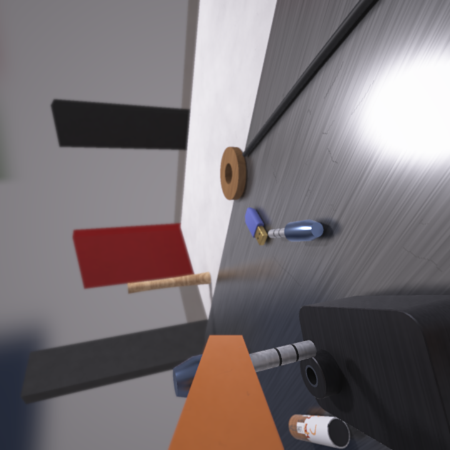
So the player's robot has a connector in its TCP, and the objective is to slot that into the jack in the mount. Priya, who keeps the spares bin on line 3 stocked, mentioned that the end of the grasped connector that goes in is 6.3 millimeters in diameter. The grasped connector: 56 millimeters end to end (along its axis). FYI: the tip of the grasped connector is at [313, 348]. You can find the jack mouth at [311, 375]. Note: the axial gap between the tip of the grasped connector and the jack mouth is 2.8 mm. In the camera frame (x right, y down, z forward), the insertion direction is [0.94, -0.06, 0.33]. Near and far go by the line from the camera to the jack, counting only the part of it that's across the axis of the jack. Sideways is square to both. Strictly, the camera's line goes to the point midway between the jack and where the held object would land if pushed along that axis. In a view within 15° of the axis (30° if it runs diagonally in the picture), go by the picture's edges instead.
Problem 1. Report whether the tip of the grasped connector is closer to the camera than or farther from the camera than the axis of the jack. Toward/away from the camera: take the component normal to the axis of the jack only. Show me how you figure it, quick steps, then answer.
Tip at [313, 348], jack at [311, 375]
Gap along the axis ≈ 2.8 mm
Pushed straight in, it lands at [318, 346]
Its miss has a component of 16.6 px closer to the camera
Scale that way ≈ 1.26 px/mm
Offset = 16.6 / 1.26 = 13.2 mm
So: closer

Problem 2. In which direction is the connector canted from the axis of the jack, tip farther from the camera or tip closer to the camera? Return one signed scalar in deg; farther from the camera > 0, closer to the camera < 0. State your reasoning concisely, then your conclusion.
If it were straight, the connector would be seen about 58° from end-on
It's seen about 57° from end-on
Its back end leans 58 - 57 = 1° closer to the camera, so its tip points farther from the camera
So: 1

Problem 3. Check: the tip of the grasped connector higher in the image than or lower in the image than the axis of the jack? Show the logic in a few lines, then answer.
Tip at [313, 348], jack at [311, 375]
Gap along the axis ≈ 2.8 mm
Pushed straight in, it lands at [318, 346]
Its miss has a component of 26.5 px up in the image
Scale that way ≈ 2.73 px/mm
Offset = 26.5 / 2.73 = 9.7 mm
So: higher

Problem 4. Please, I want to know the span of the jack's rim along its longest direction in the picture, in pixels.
19 px

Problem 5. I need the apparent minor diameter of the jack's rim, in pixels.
8 px

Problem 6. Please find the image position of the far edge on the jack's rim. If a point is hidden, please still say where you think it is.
[307, 376]

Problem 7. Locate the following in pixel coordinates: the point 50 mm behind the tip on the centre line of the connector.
[192, 377]

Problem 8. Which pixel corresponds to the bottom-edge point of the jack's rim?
[314, 384]

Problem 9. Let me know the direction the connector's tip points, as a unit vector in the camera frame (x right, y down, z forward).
[0.94, -0.05, 0.34]
